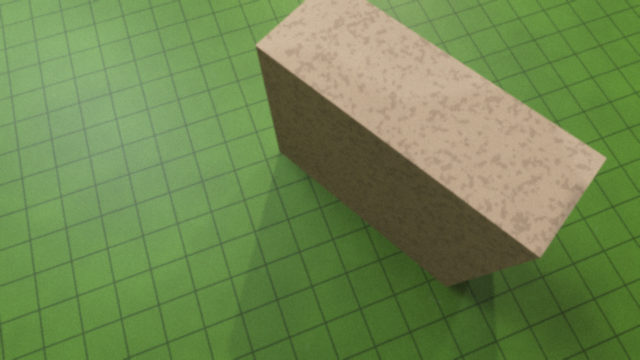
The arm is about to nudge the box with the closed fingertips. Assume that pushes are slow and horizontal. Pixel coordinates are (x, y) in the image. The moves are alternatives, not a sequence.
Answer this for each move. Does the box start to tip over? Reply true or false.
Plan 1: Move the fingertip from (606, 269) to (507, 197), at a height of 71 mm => false
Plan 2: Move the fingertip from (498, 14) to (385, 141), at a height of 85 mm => true
